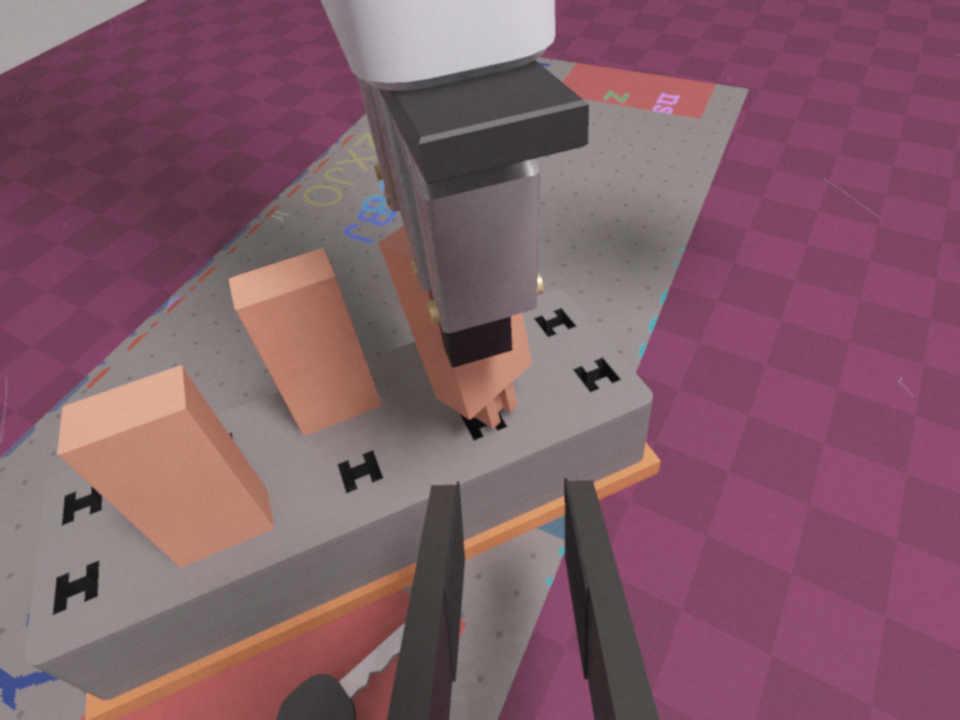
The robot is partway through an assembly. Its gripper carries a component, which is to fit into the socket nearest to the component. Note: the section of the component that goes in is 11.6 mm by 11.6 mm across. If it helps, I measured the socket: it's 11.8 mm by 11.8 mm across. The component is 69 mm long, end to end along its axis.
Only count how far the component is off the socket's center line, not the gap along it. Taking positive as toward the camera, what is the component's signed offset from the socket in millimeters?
-1 mm
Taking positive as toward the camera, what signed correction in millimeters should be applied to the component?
+1 mm
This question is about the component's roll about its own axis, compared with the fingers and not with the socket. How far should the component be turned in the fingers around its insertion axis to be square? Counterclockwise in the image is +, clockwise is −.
-28.3°
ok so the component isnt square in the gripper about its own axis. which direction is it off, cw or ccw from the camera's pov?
ccw
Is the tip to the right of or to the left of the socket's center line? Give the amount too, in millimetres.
right, 3 mm
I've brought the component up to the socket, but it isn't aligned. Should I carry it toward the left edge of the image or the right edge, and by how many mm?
The left edge, 3 mm
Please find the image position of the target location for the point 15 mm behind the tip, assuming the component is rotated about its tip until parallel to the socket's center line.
x=487, y=377
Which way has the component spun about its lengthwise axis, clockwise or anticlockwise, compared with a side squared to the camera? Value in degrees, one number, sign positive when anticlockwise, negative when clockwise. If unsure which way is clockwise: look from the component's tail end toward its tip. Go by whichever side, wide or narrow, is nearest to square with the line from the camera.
33.9
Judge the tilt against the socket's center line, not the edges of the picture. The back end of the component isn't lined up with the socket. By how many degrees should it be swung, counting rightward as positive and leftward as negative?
+4.7°
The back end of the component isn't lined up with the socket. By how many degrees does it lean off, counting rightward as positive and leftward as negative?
-4.7°
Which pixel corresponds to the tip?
x=492, y=409
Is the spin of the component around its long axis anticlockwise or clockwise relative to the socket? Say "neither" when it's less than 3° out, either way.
anticlockwise
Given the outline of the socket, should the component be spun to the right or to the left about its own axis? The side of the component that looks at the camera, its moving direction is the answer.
left
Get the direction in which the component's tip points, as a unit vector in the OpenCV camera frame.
[0.20, 0.70, 0.69]
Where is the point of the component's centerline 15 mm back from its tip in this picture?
x=483, y=377
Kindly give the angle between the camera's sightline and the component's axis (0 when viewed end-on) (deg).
41.6°
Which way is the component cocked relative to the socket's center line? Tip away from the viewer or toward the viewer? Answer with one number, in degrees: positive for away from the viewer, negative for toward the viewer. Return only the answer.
-2.2
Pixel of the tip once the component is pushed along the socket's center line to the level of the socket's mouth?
x=493, y=416
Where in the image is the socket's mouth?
x=483, y=420
